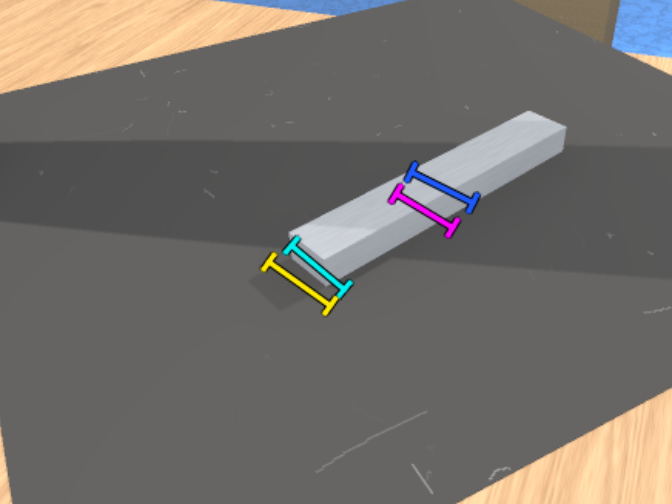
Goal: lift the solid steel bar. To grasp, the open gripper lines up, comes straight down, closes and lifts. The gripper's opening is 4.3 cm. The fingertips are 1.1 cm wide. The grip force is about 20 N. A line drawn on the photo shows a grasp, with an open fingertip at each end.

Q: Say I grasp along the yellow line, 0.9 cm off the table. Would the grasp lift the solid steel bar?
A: No.
